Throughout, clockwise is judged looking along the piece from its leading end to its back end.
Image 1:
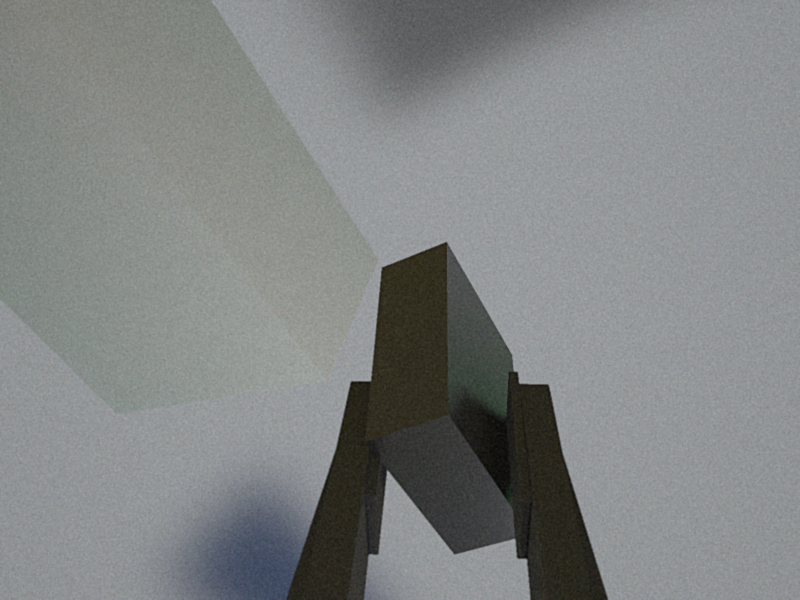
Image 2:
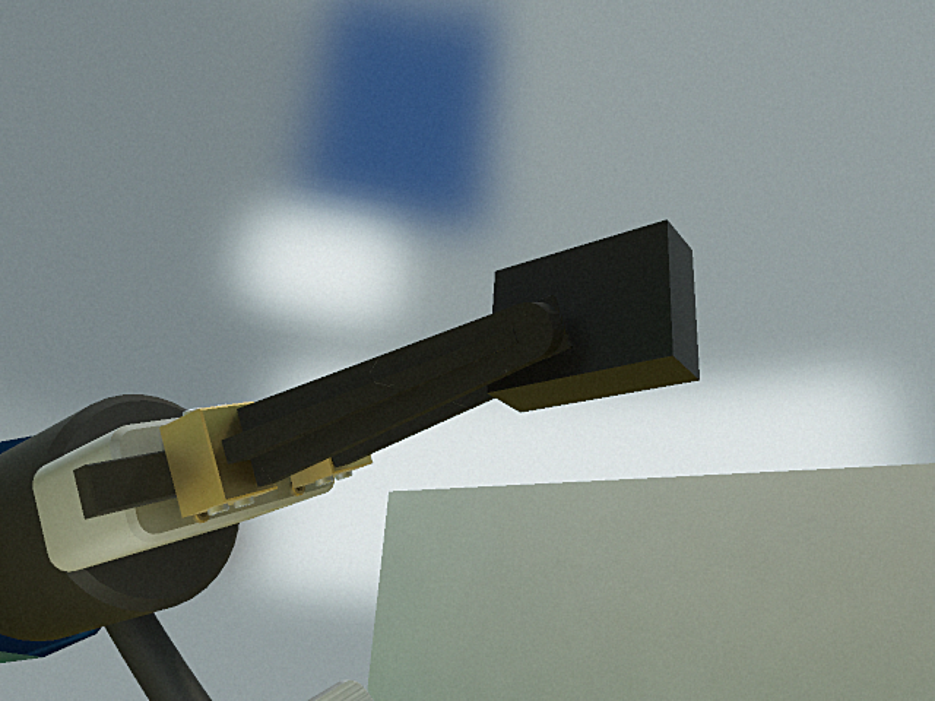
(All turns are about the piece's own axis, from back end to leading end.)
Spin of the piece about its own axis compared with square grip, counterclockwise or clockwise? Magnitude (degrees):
clockwise, 26°

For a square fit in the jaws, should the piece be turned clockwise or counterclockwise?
counterclockwise

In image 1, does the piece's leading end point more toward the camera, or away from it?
away
